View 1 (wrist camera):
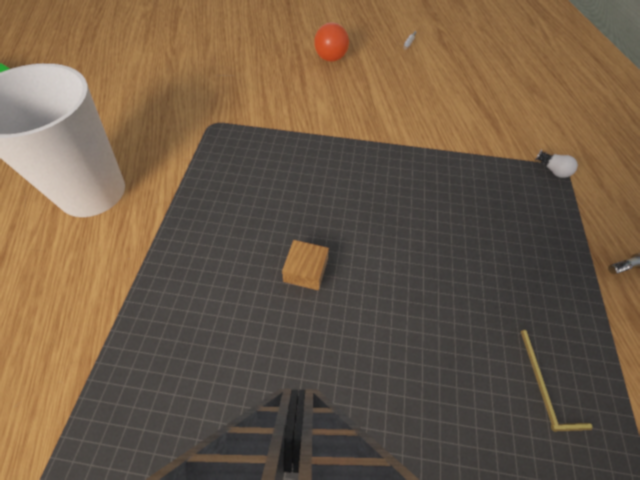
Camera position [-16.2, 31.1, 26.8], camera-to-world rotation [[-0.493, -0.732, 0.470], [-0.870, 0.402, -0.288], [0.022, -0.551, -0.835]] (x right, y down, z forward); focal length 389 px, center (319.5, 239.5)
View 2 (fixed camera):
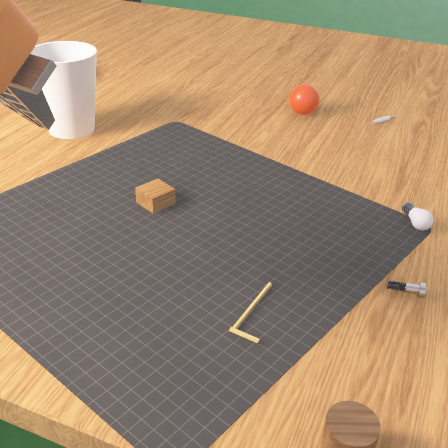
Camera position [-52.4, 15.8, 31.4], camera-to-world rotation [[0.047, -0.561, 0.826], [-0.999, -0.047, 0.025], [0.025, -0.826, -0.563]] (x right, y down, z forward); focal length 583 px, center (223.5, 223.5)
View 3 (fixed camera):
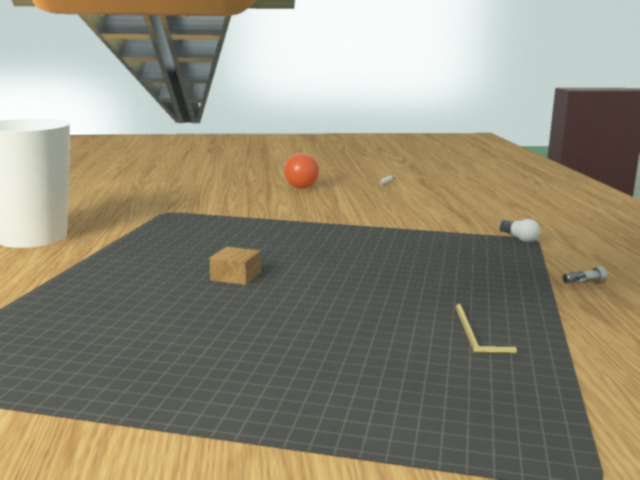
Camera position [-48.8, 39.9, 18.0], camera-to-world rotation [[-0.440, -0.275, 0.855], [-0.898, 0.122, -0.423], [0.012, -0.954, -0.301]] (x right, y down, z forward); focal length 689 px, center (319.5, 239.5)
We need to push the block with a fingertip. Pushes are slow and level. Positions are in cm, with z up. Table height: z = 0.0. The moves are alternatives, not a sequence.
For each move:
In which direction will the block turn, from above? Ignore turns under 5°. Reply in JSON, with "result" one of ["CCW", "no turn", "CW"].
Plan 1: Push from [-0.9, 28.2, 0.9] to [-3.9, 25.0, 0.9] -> {"result": "CCW"}
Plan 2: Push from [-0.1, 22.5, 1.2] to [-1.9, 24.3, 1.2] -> {"result": "CCW"}
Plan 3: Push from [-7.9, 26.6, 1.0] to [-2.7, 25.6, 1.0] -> {"result": "CW"}
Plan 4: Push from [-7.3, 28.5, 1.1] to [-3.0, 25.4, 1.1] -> {"result": "CW"}
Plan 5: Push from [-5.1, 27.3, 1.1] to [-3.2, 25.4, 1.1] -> {"result": "CW"}
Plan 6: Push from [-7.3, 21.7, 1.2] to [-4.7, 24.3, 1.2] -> {"result": "CW"}
